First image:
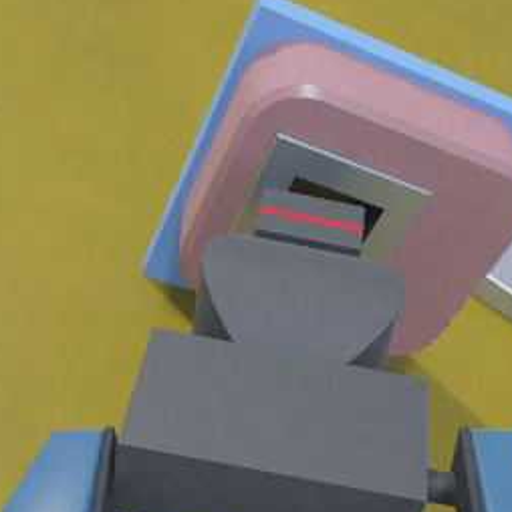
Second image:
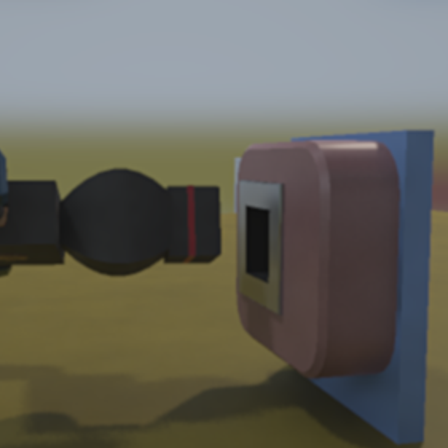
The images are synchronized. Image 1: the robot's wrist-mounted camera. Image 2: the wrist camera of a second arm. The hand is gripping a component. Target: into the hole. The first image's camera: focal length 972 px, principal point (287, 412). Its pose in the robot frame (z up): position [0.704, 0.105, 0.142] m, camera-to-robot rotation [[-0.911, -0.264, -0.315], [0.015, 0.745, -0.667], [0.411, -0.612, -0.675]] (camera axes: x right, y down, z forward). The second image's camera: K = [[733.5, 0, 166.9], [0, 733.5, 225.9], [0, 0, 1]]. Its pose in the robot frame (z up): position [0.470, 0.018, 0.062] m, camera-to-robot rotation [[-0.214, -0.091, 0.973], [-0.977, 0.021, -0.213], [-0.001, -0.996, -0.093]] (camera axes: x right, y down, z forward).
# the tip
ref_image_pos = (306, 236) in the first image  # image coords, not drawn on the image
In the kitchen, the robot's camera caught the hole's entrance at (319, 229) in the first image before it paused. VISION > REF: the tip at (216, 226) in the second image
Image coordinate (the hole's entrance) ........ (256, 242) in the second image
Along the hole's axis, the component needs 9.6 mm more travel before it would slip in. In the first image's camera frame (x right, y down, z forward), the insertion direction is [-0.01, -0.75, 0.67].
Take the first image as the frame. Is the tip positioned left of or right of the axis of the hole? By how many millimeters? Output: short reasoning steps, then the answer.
Tip at (306, 236), hole at (319, 229)
Gap along the axis ≈ 9.6 mm
Pushed straight in, it lands at (304, 204)
Its miss has a component of 13.3 px left
Scale that way ≈ 5.29 px/mm
Offset = 13.3 / 5.29 = 2.5 mm
Answer: 2.5 mm left

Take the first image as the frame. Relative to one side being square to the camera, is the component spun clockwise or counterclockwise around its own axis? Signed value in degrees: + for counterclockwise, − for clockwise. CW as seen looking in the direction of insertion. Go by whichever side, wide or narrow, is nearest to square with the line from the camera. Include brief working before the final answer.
Across its tip, its midline runs from (260, 227) to (351, 245)
Square to the camera, that would run from (260, 229) to (352, 243)
So it's rolled about 3° clockwise
Answer: -3

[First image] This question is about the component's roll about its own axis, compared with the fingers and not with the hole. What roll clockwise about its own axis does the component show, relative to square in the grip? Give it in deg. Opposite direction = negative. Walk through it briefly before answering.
Across its tip, its midline runs from (260, 227) to (351, 245)
Square in the fingers, that would run from (259, 233) to (352, 239)
So it's rolled about 9° clockwise
Answer: 9

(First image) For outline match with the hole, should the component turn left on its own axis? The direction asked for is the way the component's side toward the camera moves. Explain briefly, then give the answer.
Across its tip, its midline runs from (260, 227) to (351, 245)
Matched to the hole, that would run from (263, 217) to (347, 255)
So it's rolled about 15° left
Answer: no

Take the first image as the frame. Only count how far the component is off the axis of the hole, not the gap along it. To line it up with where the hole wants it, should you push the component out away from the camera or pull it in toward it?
Push out

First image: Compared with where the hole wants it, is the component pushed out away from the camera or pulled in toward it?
Pulled in

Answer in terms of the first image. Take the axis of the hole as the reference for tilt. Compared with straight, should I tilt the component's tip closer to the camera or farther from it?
Closer to the camera.

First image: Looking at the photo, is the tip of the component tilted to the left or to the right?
To the right.

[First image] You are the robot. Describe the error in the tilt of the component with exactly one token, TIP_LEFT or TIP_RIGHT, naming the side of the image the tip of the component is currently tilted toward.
TIP_RIGHT
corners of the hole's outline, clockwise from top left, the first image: (295, 175), (385, 209), (340, 278), (256, 249)
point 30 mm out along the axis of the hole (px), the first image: (325, 338)
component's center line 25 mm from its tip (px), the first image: (292, 325)
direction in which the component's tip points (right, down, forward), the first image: [0.10, -0.70, 0.71]
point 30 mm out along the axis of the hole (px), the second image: (142, 246)
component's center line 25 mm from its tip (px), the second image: (120, 226)
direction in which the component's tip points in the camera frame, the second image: [1.00, 0.00, 0.09]
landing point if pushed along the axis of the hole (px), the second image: (250, 225)

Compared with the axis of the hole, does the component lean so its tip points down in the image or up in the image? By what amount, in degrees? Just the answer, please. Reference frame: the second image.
1° down

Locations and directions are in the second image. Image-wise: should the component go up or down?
Down

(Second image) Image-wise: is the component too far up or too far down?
Too far up
